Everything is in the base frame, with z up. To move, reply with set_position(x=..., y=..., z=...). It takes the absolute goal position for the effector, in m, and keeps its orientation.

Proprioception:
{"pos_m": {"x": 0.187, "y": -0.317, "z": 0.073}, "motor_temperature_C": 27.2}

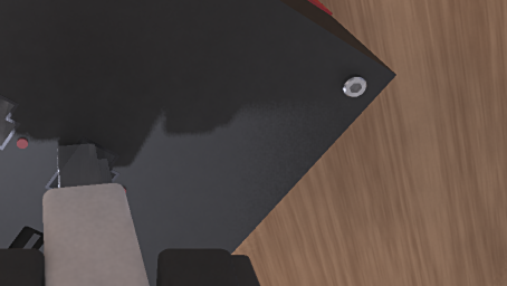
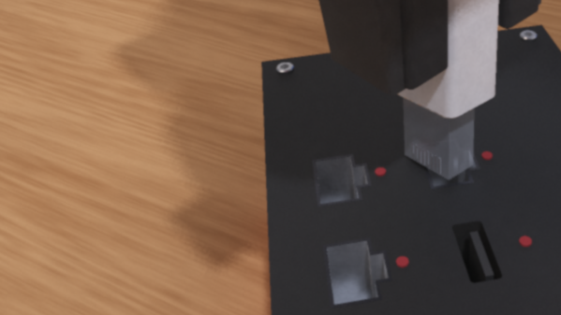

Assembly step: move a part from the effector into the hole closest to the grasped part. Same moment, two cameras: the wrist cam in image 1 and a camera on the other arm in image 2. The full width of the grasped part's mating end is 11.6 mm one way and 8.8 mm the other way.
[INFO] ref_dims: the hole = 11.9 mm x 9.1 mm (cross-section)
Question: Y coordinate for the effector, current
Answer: -0.317 m
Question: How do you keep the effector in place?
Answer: set_position(x=0.187, y=-0.317, z=0.073)
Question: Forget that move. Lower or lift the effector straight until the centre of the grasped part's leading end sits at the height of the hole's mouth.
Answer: set_position(x=0.187, y=-0.317, z=0.072)
